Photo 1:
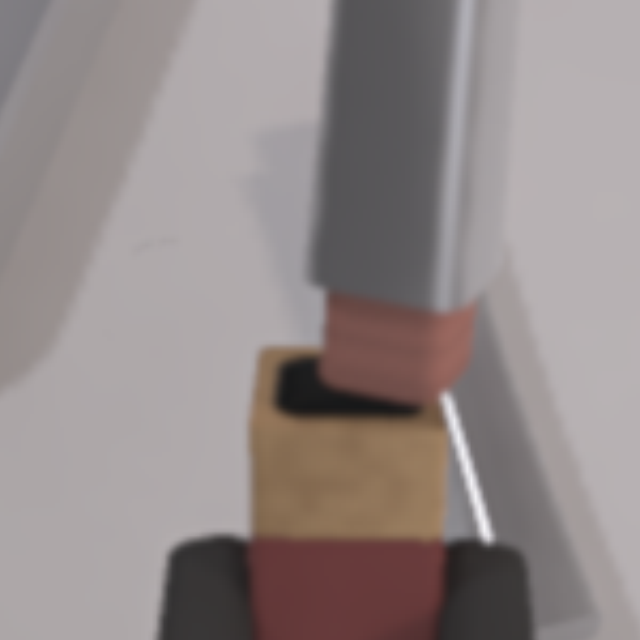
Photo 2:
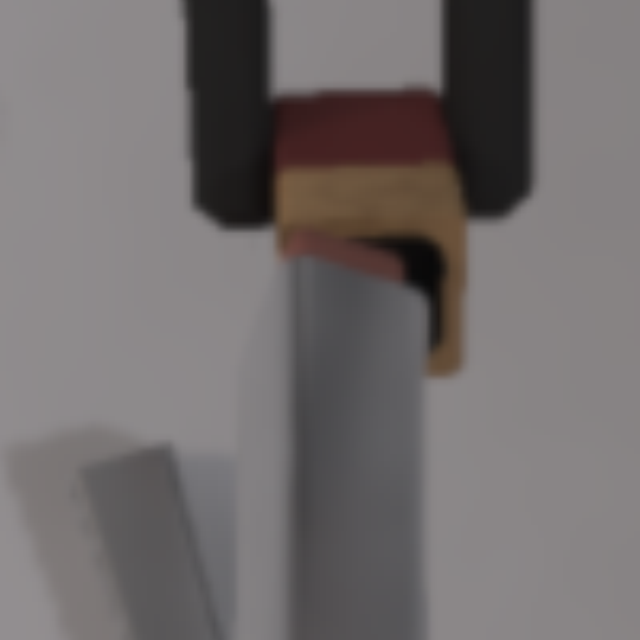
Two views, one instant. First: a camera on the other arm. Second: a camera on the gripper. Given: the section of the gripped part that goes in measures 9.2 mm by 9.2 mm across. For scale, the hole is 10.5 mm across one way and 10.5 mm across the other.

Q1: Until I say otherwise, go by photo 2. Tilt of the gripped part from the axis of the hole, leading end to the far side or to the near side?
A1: Near side

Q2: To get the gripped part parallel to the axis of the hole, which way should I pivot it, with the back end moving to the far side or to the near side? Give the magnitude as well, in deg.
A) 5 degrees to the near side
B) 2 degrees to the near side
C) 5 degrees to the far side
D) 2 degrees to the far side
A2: B
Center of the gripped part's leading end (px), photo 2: [332, 288]

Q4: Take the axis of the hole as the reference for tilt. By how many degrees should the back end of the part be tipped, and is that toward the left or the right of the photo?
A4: 3°, toward the right.

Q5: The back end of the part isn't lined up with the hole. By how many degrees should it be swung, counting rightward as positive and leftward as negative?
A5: +3°
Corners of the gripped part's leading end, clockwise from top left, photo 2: [297, 223], [405, 258], [365, 350], [259, 317]
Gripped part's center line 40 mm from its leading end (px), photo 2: [329, 612]
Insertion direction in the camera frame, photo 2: [-0.02, -0.60, 0.80]
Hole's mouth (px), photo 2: [374, 300]
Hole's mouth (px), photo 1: [348, 386]
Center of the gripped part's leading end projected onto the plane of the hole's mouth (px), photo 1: [394, 401]
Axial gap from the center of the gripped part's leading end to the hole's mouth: 2.3 mm
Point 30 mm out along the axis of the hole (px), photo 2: [402, 514]
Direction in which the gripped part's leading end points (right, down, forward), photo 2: [0.03, -0.63, 0.77]
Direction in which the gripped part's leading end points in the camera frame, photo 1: [-0.05, 0.91, 0.40]

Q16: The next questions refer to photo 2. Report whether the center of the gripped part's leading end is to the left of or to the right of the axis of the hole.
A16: Left

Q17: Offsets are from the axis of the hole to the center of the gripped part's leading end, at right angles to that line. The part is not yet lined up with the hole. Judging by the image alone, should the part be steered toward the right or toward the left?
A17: Toward the right
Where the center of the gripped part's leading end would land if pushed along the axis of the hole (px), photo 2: [330, 273]

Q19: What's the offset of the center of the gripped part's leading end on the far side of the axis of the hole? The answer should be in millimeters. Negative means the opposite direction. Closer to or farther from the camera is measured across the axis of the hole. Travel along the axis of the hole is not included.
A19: -2.8

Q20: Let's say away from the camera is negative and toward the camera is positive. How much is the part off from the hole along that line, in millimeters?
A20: +2.8 mm
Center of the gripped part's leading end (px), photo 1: [395, 373]
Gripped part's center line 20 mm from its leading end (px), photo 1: [418, 100]

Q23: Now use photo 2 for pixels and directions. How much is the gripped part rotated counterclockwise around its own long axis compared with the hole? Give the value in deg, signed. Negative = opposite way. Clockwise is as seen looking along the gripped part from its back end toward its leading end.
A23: -21

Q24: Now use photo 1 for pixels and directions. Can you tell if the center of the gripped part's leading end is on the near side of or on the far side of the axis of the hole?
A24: Near side

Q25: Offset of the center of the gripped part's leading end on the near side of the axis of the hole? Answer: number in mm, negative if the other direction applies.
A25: 2.4

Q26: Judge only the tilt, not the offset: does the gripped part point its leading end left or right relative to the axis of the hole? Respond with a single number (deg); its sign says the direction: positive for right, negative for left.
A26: -3
